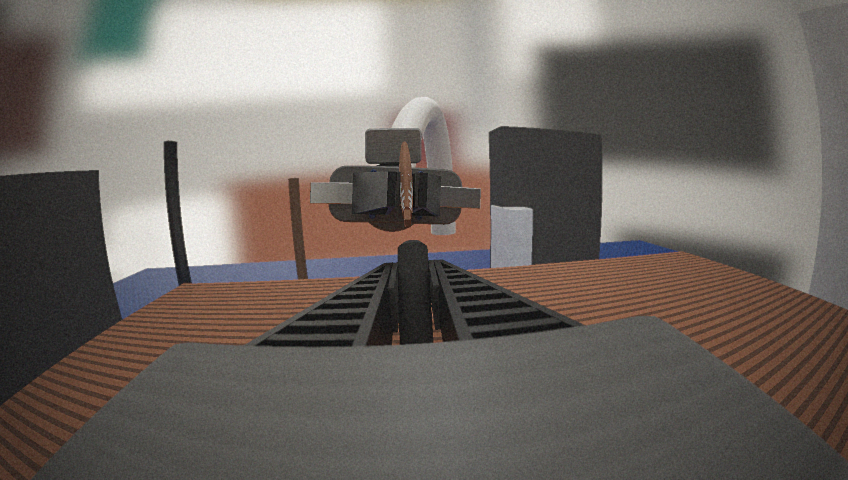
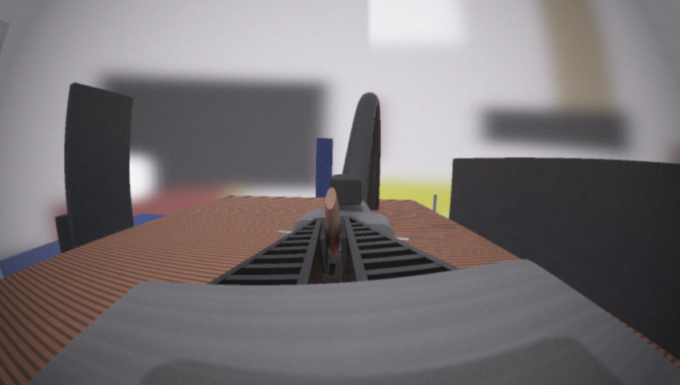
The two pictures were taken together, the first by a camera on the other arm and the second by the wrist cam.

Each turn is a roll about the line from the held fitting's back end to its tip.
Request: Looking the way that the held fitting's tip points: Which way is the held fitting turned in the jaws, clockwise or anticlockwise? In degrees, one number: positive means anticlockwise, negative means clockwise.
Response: -7
